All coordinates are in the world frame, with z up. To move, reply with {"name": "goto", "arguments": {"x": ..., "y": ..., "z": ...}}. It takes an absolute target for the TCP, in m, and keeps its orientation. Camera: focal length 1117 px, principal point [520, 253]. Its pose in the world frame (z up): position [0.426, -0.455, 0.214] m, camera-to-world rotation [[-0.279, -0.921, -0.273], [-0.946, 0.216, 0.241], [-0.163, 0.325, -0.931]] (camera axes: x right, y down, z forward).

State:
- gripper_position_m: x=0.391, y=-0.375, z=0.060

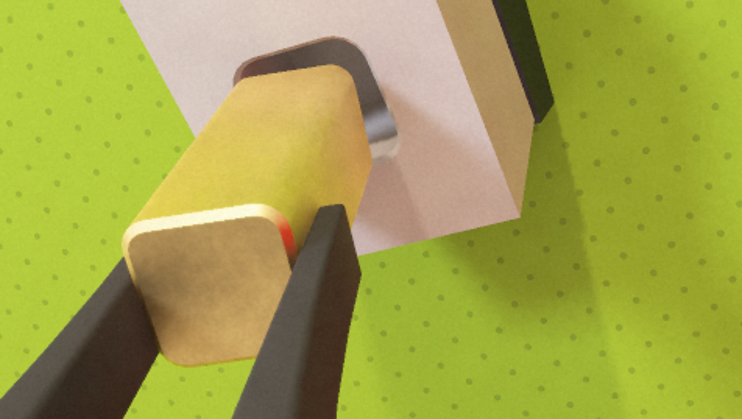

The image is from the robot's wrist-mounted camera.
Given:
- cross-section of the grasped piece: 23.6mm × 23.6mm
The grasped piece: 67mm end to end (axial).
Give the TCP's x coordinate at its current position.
0.391 m
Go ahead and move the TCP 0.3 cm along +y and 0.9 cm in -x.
{"name": "goto", "arguments": {"x": 0.382, "y": -0.372, "z": 0.060}}
